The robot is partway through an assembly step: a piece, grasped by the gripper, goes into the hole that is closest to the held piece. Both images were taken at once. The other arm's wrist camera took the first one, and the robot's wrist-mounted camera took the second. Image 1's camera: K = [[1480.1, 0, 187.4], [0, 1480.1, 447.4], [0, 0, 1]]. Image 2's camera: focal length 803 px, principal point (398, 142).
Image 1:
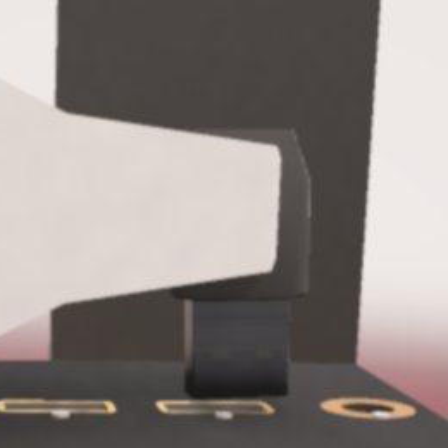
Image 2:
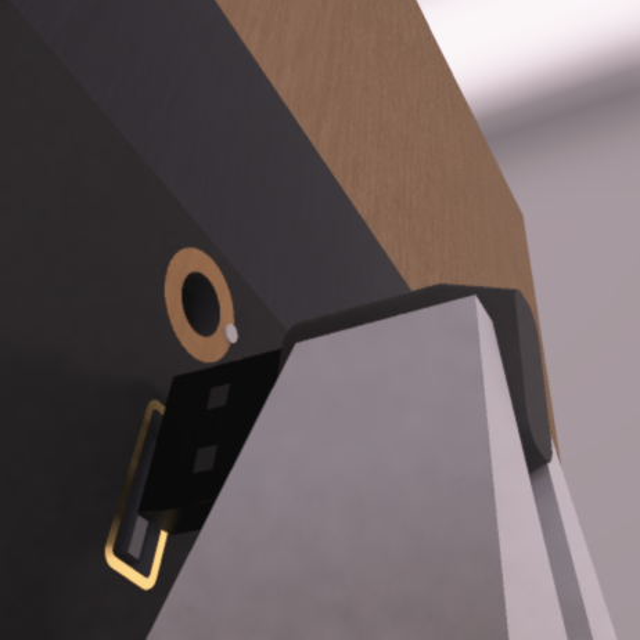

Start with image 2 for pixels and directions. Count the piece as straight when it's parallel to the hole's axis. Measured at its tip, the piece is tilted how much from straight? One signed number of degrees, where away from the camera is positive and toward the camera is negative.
+2°

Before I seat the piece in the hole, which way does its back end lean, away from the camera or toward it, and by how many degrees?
Toward the camera, by 2 degrees.
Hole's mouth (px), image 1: (215, 407)
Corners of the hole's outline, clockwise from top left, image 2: (153, 406), (184, 435), (148, 580), (110, 554)
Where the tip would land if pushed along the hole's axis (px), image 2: (156, 456)
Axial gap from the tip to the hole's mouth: 1.4 mm
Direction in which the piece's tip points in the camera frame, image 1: [-0.01, 0.98, 0.21]
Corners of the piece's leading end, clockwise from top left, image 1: (184, 393), (278, 390), (289, 396), (192, 400)
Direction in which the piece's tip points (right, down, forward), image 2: [-0.90, 0.30, 0.31]
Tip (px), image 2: (170, 452)
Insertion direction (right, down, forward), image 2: [-0.91, 0.31, 0.27]
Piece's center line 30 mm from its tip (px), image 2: (511, 375)
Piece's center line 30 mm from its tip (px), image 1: (239, 143)
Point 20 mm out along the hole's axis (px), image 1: (222, 241)

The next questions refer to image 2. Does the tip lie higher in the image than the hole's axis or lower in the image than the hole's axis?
Higher

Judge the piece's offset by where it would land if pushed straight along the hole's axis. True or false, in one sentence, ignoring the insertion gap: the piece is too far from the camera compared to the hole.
True, it is too far from the camera.

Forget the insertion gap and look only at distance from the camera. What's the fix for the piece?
Move it toward the camera.
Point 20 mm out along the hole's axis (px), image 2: (373, 438)
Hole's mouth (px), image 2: (151, 489)
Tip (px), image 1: (236, 395)
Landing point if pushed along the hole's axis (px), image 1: (235, 406)

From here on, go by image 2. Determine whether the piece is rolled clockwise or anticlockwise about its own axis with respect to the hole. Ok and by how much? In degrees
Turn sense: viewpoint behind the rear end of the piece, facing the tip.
Anticlockwise, 3 degrees

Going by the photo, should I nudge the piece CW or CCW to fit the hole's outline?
Nudge it 3° CW.

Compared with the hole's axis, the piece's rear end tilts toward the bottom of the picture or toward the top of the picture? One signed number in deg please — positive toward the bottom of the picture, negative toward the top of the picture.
1

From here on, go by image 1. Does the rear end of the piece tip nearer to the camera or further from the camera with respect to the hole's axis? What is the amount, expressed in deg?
Further, 1 degree

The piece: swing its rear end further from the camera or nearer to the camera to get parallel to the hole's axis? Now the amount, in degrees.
Nearer, 1 degree
